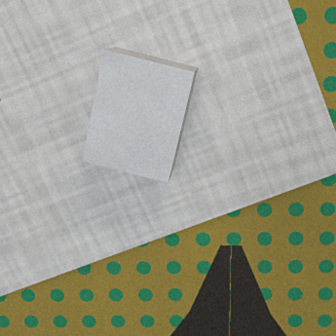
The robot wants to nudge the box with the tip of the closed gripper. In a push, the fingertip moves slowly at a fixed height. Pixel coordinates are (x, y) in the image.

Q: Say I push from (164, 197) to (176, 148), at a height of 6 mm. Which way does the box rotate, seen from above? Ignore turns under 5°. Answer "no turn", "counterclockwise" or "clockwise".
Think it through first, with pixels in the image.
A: In the image, it goes mostly up.
The center of mass is at (141, 113). Projected to the push's height, it's at (144, 110).
The push's line passes right of the center of mass.
Pushing up, right of the center of mass, turns it counterclockwise.
Answer: counterclockwise
